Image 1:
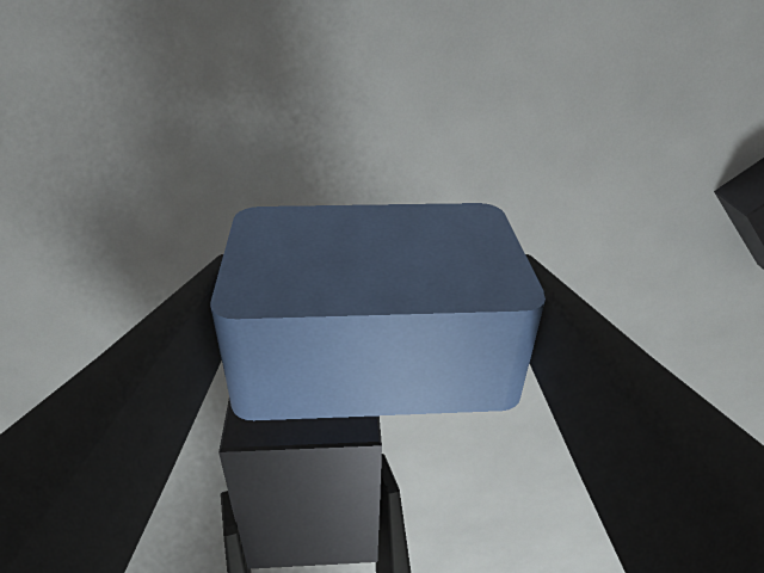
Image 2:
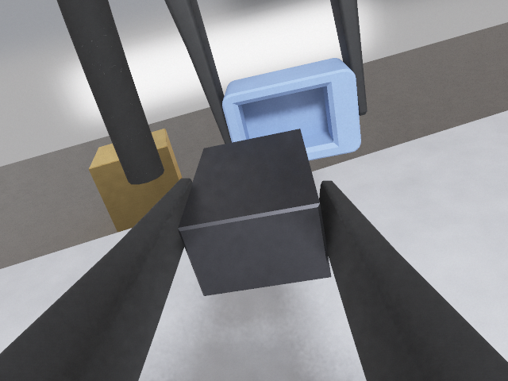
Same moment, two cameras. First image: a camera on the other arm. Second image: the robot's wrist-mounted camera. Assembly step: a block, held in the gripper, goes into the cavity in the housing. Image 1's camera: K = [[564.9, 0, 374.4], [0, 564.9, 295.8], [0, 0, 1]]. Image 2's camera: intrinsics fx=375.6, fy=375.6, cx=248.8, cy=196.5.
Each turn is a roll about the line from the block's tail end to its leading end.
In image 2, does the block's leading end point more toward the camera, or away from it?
Away

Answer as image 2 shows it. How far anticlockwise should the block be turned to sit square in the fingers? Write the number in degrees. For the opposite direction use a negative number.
-13
